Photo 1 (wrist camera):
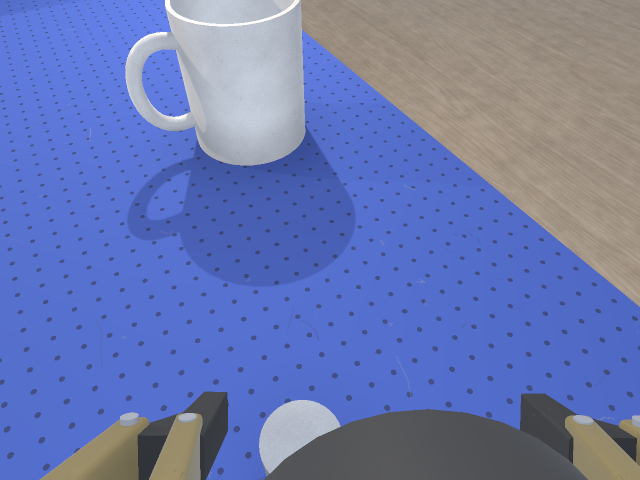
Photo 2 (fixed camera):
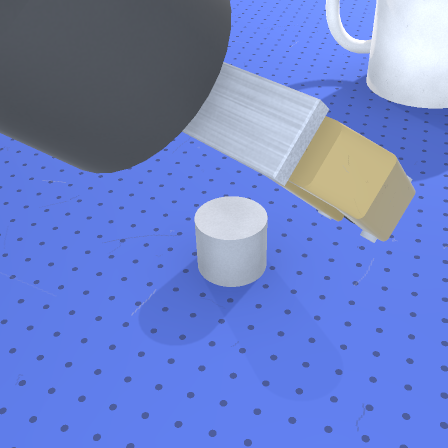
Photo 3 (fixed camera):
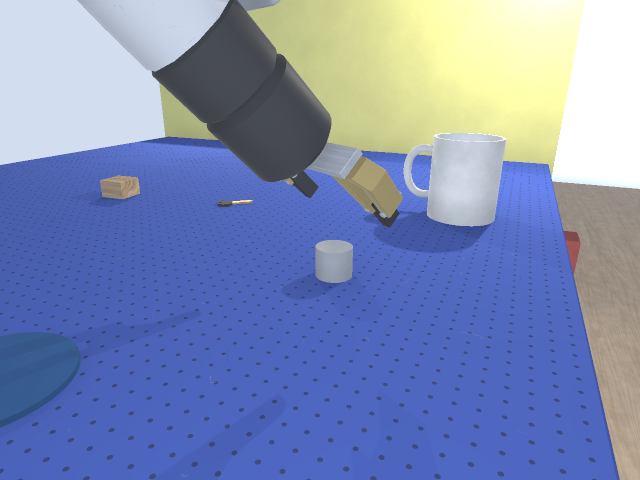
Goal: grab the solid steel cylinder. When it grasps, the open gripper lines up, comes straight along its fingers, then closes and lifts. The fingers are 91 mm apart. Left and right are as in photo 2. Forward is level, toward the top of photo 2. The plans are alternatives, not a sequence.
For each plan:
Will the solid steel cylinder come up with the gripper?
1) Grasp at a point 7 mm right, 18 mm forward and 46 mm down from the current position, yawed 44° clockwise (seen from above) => No.
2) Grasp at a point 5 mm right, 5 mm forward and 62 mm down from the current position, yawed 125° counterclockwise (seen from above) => No.
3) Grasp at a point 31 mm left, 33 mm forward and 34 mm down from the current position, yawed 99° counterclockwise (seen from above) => No.
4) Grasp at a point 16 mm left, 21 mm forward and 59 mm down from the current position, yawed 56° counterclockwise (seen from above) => Yes.
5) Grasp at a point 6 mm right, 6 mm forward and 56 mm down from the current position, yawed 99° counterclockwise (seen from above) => No.
